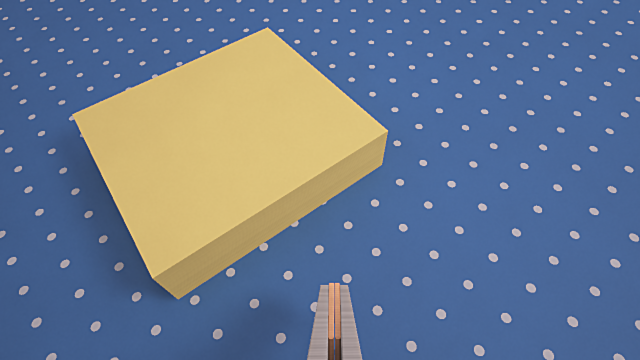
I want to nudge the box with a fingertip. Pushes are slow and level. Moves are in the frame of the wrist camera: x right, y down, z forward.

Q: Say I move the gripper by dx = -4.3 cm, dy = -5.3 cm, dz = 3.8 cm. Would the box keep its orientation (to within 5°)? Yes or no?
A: Yes

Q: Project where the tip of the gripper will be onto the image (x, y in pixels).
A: [234, 149]
